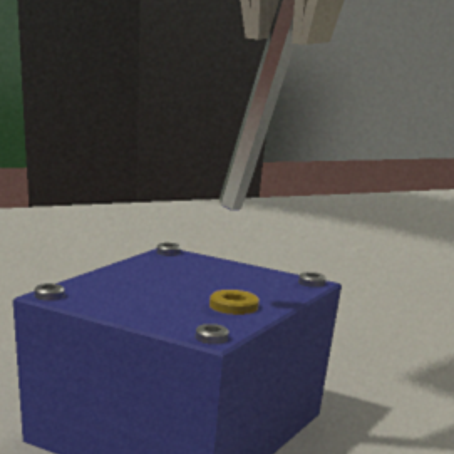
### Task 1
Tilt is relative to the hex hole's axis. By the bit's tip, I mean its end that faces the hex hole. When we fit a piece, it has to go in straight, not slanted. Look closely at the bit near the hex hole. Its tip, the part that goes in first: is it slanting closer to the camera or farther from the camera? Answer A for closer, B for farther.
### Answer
B

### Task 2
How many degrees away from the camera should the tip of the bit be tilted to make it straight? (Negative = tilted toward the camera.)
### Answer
-12°

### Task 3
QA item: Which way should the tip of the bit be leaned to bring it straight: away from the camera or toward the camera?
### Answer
The tip should be leaned 12° toward the camera.

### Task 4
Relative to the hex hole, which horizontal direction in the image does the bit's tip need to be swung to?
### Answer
Right

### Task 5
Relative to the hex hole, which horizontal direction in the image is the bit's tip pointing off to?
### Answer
Left

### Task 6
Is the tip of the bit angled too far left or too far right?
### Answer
Too far left

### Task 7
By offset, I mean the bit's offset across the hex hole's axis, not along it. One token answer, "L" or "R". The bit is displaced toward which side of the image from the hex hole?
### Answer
L

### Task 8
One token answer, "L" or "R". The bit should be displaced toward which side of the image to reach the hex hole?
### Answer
R
